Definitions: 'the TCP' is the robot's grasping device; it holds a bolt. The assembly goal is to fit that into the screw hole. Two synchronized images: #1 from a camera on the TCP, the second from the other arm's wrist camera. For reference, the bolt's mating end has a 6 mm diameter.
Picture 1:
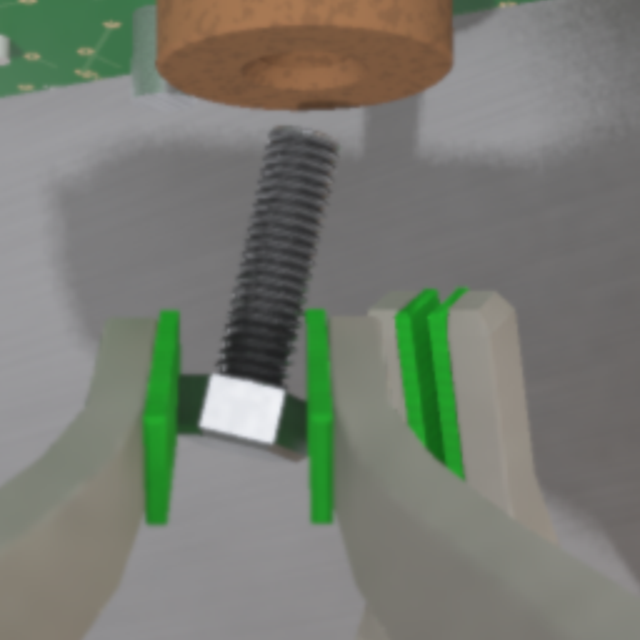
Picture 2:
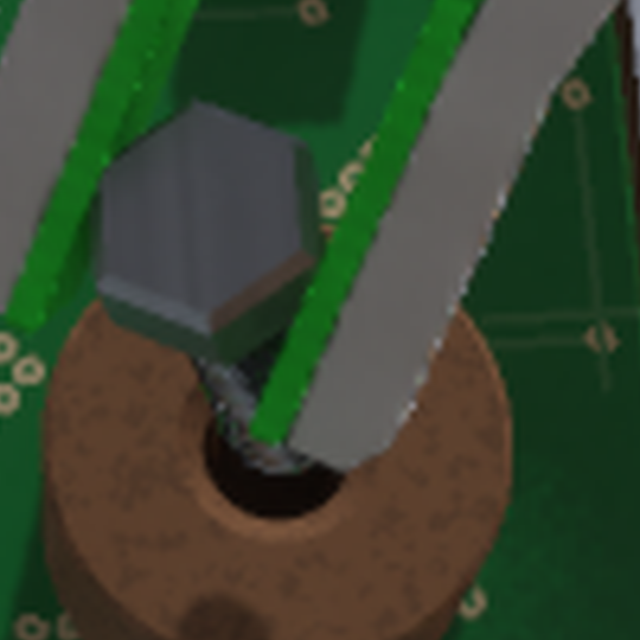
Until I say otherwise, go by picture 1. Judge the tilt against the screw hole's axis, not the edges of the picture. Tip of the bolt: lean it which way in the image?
Left
